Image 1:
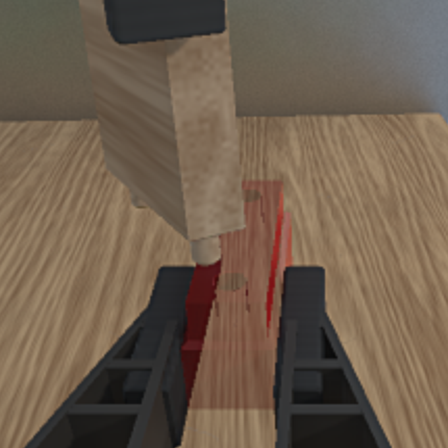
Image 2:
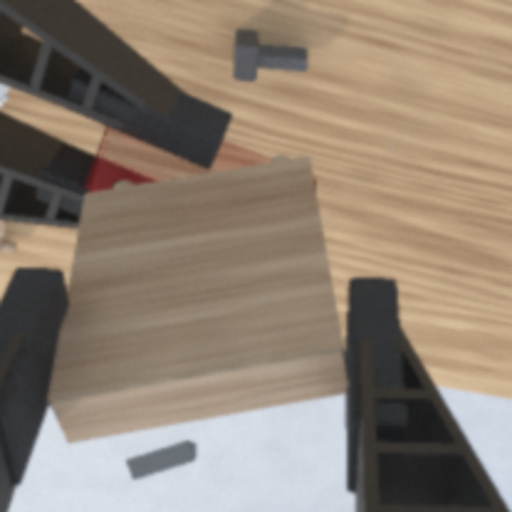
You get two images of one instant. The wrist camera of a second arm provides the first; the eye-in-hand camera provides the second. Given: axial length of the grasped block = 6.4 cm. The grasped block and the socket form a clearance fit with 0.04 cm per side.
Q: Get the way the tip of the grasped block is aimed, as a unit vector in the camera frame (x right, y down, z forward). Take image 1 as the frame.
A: [0.03, 0.91, 0.42]

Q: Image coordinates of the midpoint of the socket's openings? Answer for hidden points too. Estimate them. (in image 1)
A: [240, 234]

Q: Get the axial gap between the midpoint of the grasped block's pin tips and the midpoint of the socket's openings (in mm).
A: 2 mm

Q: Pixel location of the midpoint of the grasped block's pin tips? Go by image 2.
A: [203, 176]

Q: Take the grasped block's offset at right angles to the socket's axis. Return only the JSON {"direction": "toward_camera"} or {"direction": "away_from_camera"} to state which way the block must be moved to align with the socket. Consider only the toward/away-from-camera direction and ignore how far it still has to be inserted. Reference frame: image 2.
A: {"direction": "away_from_camera"}

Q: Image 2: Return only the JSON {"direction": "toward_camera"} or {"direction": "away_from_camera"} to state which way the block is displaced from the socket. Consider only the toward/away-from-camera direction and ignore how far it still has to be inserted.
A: {"direction": "toward_camera"}

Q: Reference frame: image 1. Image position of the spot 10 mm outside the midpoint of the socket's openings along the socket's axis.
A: [236, 188]

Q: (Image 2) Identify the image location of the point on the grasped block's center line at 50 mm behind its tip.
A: [203, 335]

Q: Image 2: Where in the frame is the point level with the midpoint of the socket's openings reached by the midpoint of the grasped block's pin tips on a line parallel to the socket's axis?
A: [204, 170]

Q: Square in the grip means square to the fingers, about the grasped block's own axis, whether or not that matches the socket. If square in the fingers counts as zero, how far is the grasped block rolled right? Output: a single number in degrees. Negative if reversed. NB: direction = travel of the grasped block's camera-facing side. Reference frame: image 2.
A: -9

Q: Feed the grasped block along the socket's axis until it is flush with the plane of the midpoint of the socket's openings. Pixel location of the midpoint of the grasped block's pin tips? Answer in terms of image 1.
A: [174, 240]

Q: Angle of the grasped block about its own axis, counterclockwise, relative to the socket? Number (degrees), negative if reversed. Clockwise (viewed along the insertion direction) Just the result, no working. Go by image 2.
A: 32

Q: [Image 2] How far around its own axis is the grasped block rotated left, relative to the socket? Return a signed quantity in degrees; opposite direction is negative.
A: 32

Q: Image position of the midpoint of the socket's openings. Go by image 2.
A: [196, 219]

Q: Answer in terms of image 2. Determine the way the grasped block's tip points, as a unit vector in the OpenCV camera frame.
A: [-0.13, -0.59, 0.79]

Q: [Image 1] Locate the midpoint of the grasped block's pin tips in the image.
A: [172, 230]

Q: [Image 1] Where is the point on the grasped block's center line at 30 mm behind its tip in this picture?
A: [152, 73]

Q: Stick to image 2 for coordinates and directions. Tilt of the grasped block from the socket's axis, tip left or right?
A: left
